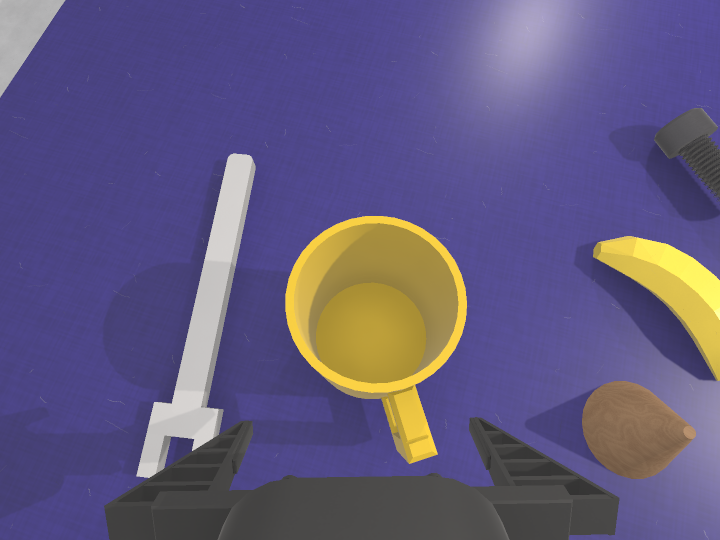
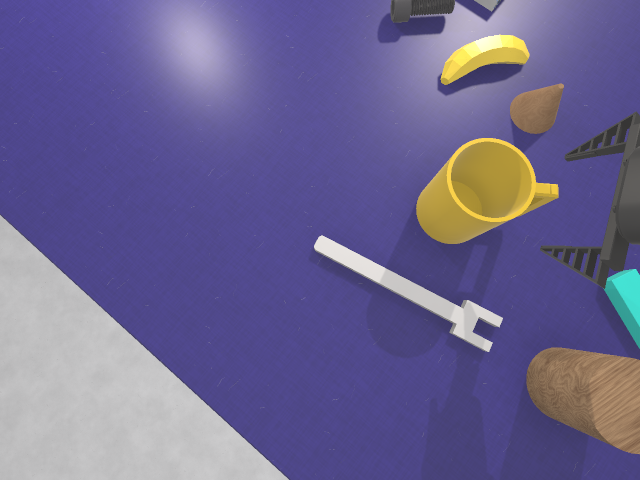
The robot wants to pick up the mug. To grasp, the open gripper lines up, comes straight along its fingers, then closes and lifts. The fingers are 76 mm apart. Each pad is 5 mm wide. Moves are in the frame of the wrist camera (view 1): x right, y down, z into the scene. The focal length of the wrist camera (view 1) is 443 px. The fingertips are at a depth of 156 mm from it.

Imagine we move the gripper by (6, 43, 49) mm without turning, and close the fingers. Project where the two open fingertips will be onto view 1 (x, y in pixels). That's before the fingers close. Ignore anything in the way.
(292, 481) and (456, 479)

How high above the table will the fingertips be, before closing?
48 mm

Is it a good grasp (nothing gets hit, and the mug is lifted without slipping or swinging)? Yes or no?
No
